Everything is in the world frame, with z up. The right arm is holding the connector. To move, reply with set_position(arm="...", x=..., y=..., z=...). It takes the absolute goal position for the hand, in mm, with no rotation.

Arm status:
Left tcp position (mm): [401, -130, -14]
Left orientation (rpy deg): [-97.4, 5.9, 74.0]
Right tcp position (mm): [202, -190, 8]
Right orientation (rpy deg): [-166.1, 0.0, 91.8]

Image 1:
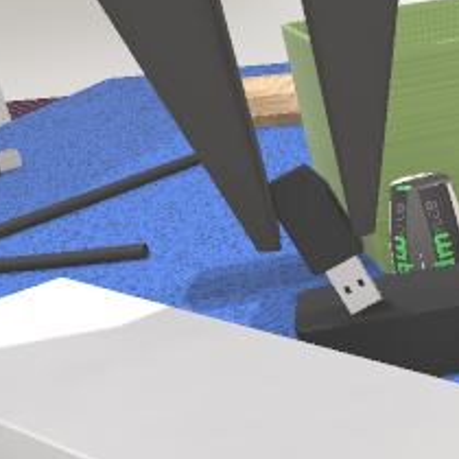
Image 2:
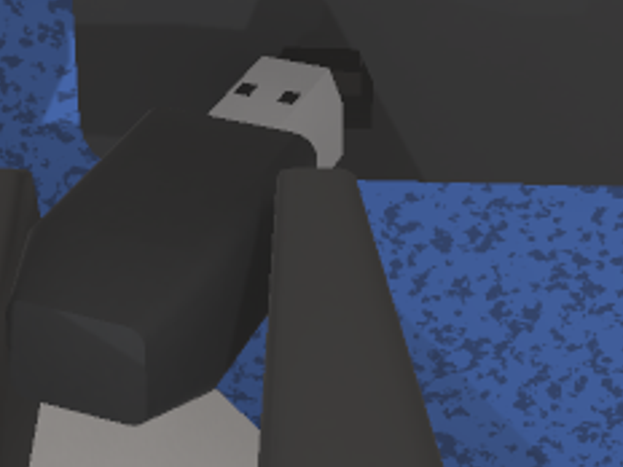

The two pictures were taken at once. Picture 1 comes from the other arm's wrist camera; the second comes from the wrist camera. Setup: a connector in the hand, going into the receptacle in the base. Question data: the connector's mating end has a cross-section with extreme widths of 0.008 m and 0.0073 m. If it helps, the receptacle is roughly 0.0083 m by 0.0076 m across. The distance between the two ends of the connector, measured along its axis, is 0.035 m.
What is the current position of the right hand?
[202, -190, 8]
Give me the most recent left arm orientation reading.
[-97.4, 5.9, 74.0]
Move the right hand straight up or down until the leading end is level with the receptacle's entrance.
set_position(arm="right", x=202, y=-190, z=7)
